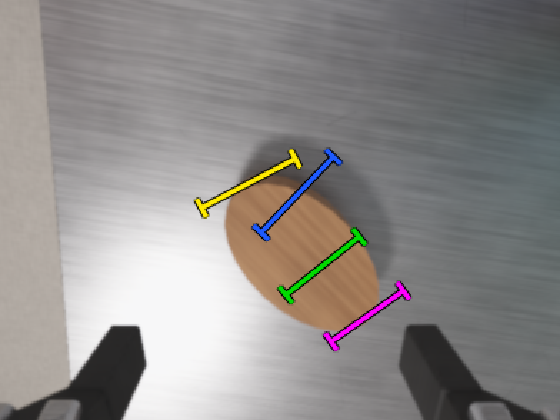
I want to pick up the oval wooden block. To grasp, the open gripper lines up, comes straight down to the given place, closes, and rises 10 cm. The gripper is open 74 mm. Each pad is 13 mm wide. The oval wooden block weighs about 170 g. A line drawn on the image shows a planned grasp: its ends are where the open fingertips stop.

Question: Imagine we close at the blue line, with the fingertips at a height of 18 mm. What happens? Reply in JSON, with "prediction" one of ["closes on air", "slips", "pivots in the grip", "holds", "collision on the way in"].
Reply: {"prediction": "collision on the way in"}
